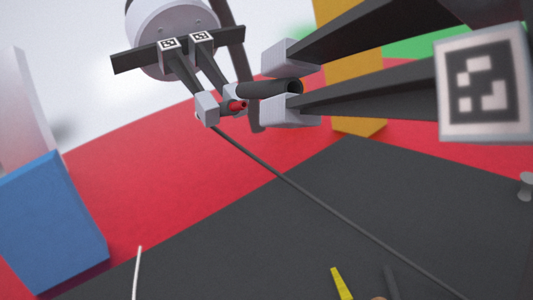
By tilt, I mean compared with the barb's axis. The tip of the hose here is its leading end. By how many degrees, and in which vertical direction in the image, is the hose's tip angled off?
6° up

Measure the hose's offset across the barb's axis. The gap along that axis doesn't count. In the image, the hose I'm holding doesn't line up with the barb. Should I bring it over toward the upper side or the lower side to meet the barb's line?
lower
